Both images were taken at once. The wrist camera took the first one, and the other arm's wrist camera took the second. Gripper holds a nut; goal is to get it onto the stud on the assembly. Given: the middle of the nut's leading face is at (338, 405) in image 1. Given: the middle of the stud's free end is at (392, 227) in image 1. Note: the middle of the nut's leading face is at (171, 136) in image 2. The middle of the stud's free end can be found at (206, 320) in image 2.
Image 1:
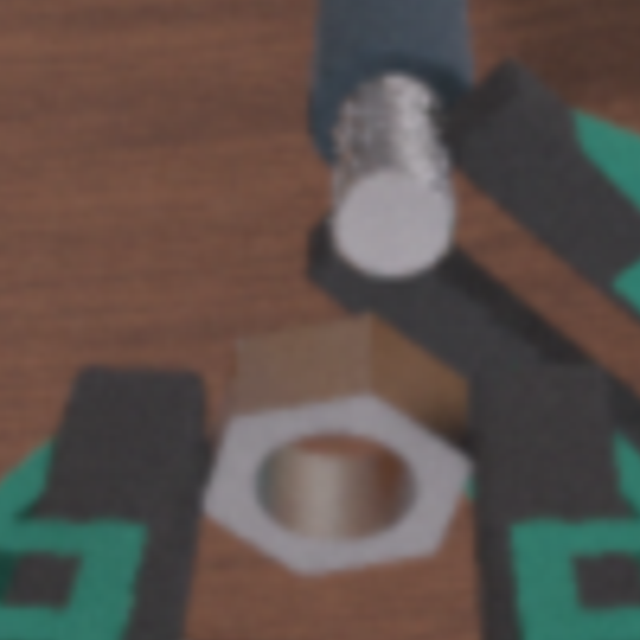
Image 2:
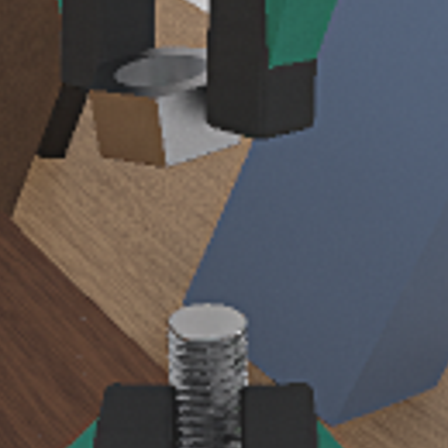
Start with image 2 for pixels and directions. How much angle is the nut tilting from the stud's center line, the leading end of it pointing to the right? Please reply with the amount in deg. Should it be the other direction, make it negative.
6
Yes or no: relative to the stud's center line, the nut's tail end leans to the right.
no
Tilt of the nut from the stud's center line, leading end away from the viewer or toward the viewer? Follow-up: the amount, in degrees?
5° away
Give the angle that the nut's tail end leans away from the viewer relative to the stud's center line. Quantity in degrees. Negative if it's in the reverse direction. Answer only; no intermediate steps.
-5
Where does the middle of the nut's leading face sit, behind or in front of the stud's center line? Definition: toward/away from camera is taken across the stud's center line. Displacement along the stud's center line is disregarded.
behind
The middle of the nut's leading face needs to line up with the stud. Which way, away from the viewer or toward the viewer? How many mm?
2 mm toward
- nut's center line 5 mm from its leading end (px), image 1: (336, 453)
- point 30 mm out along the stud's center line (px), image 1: (394, 442)
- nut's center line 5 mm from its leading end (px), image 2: (165, 98)
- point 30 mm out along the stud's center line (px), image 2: (201, 88)
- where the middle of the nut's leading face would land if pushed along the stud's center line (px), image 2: (177, 313)
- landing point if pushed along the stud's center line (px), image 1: (344, 241)
